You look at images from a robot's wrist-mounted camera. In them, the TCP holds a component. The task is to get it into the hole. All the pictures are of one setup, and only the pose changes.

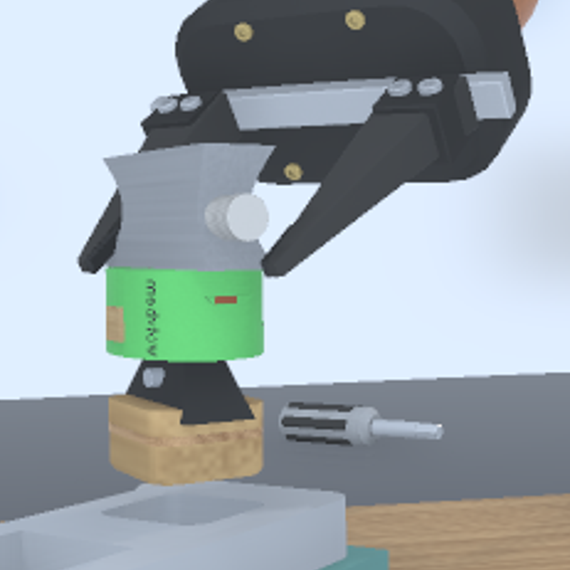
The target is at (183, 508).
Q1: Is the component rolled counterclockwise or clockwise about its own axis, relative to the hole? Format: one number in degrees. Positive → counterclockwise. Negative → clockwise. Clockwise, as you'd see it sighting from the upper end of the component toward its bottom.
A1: -25.0
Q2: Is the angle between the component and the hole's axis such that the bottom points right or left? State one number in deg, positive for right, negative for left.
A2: -1.1

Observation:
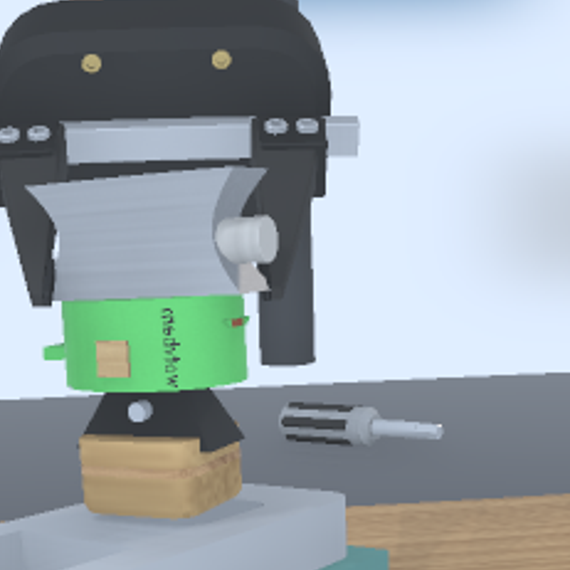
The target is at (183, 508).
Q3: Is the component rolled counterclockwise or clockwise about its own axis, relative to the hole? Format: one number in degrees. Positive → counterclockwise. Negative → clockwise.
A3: +8.8
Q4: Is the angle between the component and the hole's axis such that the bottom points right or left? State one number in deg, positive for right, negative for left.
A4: +1.8

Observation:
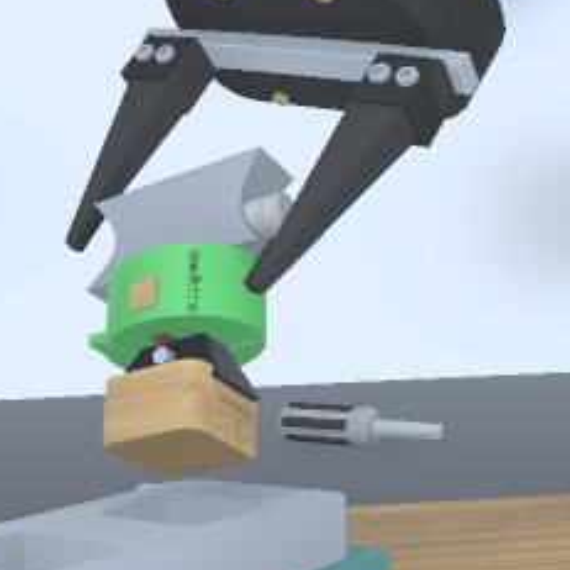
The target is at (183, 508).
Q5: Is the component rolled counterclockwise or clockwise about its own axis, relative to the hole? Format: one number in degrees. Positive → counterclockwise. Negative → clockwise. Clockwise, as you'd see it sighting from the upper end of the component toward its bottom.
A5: +2.4
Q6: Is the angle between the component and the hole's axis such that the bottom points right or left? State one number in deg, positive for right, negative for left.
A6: -4.1

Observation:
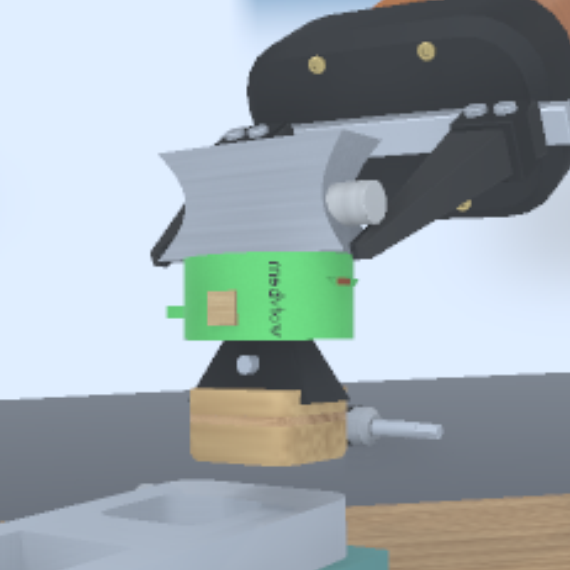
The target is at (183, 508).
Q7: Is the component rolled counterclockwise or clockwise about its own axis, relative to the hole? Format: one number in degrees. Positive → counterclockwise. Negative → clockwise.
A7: -2.2
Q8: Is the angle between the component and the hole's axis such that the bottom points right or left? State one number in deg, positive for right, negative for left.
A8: -1.0

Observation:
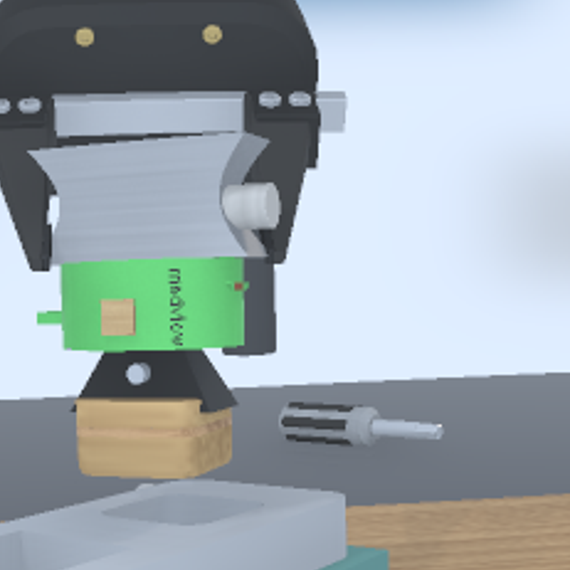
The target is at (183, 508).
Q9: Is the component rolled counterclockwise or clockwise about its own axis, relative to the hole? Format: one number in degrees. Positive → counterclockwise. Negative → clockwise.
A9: +14.8
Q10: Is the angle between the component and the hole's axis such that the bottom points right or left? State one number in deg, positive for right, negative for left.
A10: 0.0
